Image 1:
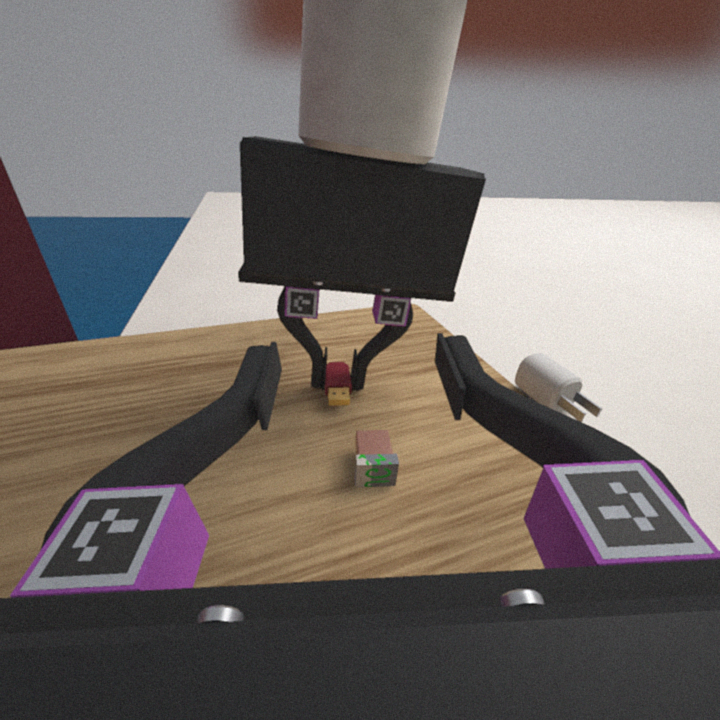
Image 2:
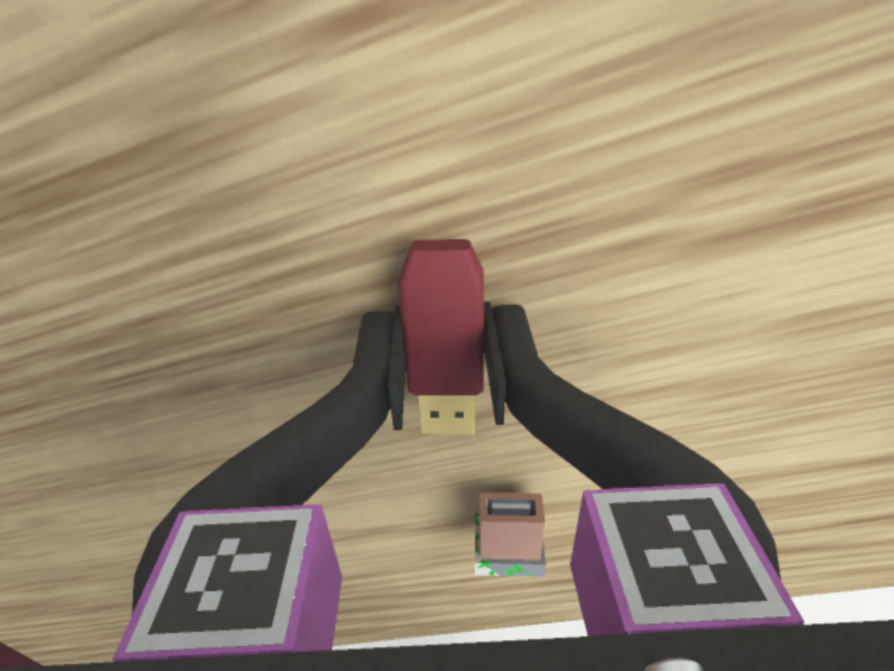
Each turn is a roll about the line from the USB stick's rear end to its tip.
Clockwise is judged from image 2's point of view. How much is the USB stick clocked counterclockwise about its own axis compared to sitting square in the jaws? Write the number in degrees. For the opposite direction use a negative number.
-5
